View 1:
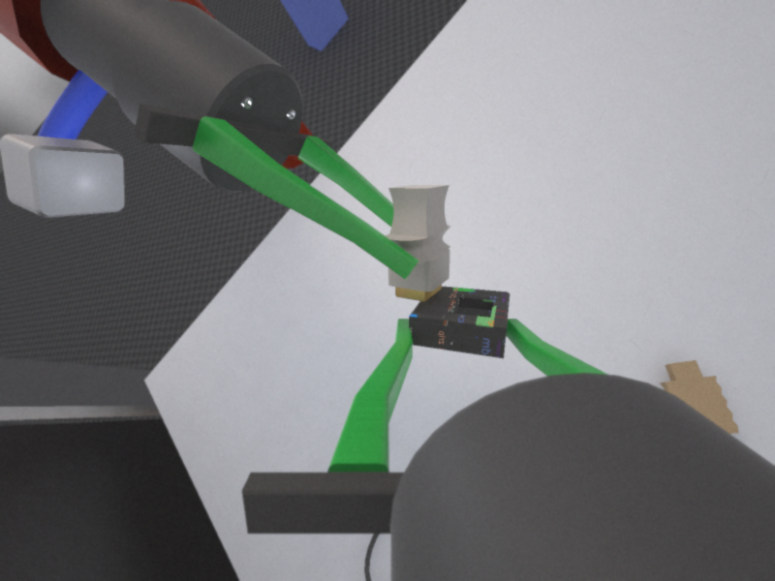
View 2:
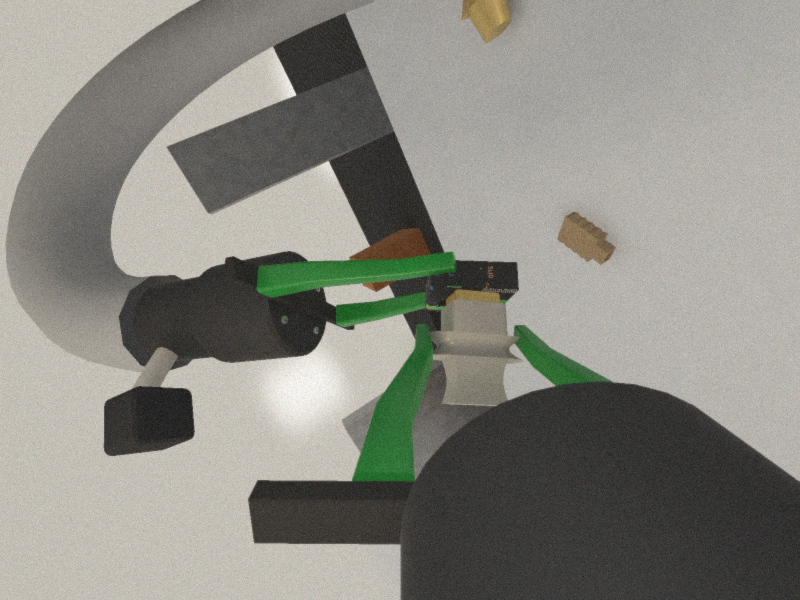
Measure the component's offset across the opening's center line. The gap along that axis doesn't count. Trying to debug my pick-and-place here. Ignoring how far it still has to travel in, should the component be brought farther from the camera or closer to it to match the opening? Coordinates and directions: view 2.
Farther
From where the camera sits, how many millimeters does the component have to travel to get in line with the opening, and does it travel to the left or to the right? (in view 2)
6.7 mm, to the left
